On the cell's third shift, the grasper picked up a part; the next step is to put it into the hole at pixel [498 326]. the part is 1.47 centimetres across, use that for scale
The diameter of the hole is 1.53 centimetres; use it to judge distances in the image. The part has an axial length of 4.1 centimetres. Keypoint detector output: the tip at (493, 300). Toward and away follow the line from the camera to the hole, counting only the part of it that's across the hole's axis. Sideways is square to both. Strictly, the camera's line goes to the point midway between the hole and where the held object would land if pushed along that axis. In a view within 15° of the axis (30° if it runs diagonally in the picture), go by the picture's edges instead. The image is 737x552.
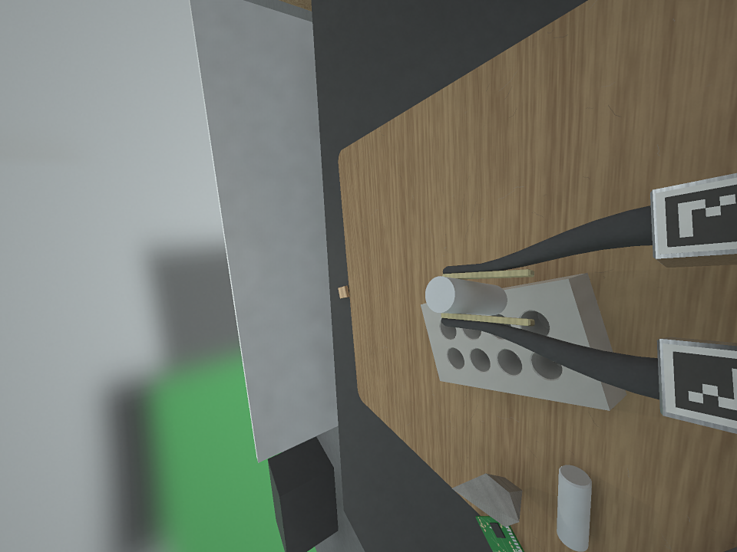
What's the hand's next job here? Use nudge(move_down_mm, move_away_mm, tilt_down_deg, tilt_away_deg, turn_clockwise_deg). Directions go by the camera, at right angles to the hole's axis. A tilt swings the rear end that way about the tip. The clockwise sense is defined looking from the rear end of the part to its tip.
nudge(13.9, 25.6, 11, 12, 0)
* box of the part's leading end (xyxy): [480, 286, 506, 313]
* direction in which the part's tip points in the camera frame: [0.79, 0.11, 0.60]
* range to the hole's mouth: 18.8 cm
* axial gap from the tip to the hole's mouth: 27.2 mm
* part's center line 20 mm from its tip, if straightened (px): (465, 308)
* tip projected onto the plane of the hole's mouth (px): (525, 290)
